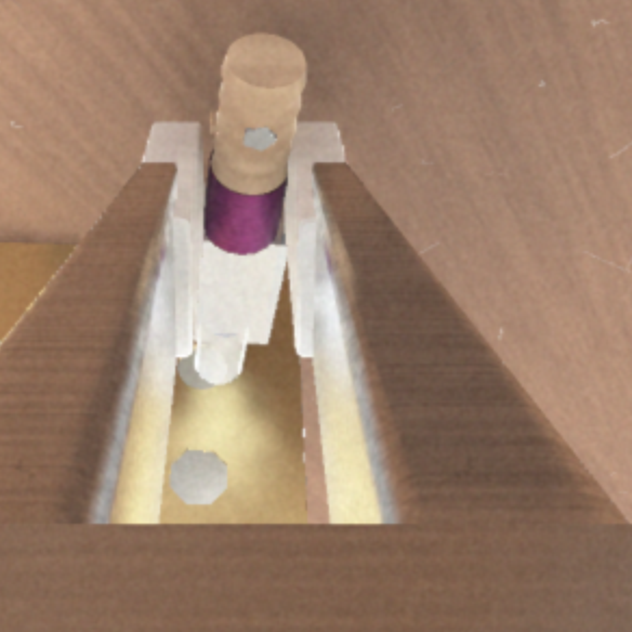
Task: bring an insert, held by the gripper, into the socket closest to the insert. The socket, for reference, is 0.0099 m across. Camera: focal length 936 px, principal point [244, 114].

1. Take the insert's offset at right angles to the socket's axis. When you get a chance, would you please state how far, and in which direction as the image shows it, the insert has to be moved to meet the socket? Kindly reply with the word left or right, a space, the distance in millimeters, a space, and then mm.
left 3 mm

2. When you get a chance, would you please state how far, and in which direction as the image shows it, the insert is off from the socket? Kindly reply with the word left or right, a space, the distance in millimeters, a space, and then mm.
right 3 mm

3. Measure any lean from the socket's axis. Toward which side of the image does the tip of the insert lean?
Left
